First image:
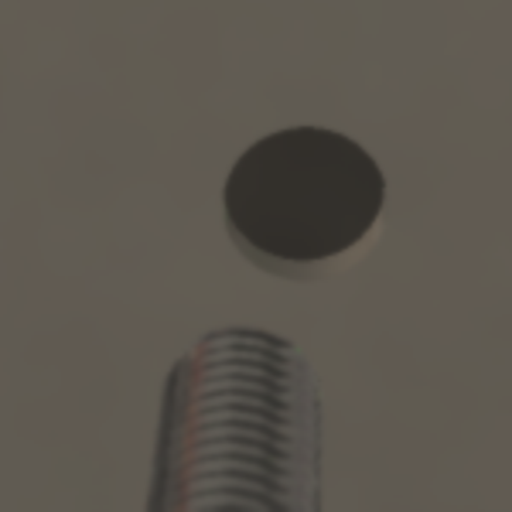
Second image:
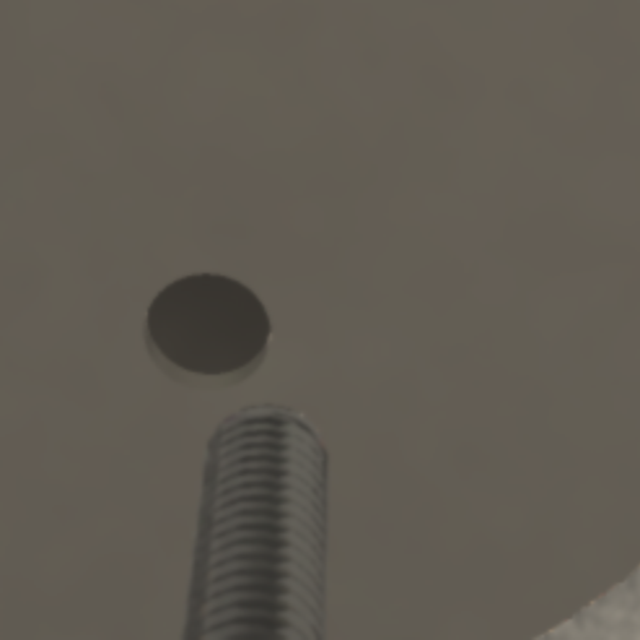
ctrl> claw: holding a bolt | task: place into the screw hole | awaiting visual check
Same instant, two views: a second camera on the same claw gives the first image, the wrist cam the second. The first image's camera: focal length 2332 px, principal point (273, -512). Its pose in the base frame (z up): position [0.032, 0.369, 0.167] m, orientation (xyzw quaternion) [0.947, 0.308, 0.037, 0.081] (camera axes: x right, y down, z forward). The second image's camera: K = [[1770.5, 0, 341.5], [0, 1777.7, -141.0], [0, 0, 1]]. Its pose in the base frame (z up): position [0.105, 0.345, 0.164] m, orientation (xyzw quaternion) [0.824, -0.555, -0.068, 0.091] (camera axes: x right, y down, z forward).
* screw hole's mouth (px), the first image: (305, 204)
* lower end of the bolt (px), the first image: (242, 395)
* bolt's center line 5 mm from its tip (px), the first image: (236, 476)
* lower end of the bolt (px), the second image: (267, 456)
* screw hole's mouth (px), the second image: (207, 332)
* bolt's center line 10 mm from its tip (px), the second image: (256, 598)
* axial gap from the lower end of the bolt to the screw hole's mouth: 9 mm
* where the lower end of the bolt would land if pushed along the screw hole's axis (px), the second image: (275, 363)
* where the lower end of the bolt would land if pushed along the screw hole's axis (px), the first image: (241, 275)
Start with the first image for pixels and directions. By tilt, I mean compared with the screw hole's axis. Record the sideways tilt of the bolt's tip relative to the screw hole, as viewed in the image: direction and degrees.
Right, 3.0°
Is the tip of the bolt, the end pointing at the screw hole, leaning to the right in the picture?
Yes
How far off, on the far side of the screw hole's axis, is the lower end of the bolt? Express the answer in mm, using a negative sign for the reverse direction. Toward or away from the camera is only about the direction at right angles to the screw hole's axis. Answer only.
+3
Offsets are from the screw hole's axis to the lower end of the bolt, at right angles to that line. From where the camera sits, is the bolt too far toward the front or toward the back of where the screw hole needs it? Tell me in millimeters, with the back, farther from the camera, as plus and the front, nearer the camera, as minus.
+3 mm
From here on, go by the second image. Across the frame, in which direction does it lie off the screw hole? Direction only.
right
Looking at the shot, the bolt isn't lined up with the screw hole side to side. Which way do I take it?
Left
